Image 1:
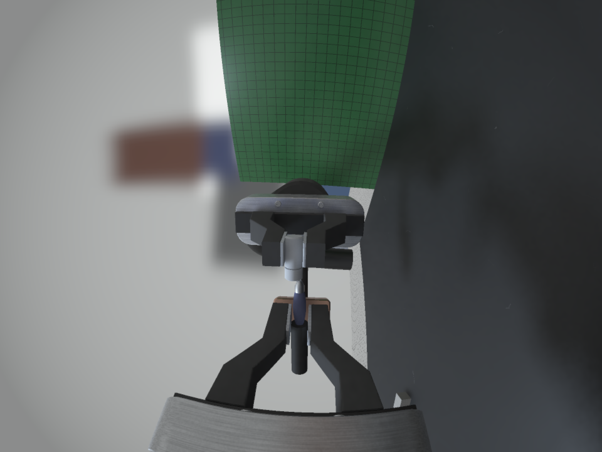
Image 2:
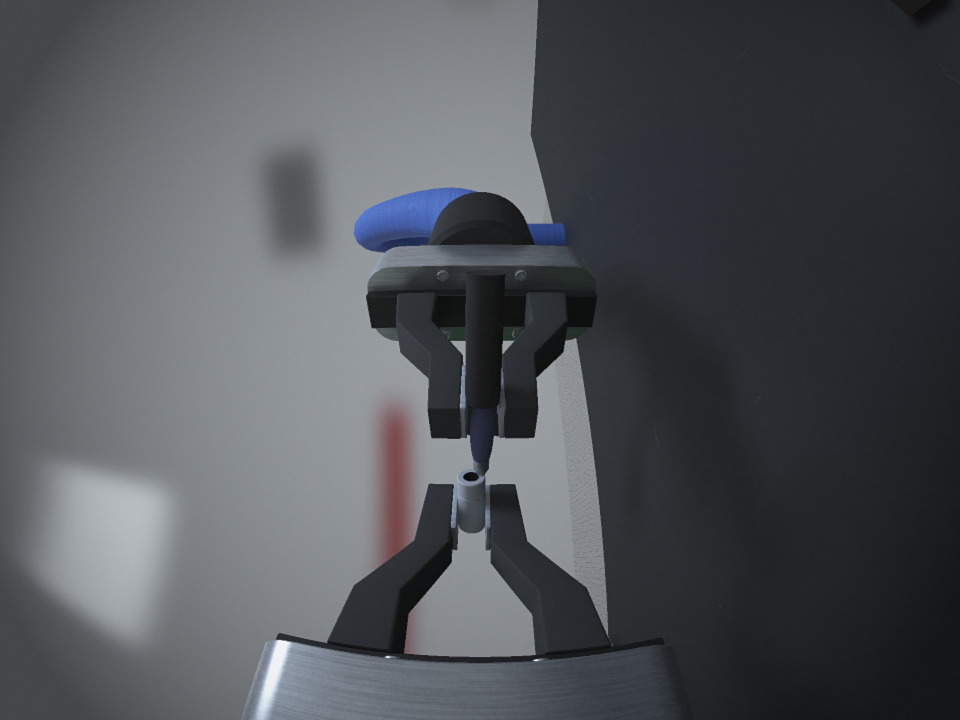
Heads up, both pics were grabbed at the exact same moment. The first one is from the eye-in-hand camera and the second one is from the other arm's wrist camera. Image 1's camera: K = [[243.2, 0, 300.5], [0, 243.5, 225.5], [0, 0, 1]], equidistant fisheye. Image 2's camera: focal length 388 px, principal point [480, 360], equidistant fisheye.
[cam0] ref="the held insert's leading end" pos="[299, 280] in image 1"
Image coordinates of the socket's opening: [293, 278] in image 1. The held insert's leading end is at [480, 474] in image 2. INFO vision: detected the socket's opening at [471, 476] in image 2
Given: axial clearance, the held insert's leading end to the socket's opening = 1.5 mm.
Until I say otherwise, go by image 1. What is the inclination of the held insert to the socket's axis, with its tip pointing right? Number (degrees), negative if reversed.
-1.1
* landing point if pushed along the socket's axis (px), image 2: [480, 478]
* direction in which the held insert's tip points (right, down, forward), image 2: [-0.02, 0.93, 0.36]
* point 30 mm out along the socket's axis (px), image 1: [293, 324]
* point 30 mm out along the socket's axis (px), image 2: [470, 398]
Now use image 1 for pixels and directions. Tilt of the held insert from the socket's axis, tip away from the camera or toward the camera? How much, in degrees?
toward, 0.6°
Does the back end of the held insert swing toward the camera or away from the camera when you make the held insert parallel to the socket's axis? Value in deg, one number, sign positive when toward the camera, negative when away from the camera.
0.6
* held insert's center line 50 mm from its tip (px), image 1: [299, 350]
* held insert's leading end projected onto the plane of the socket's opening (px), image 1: [299, 278]
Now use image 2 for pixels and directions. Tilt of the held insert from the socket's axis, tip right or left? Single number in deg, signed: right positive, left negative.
-1.1
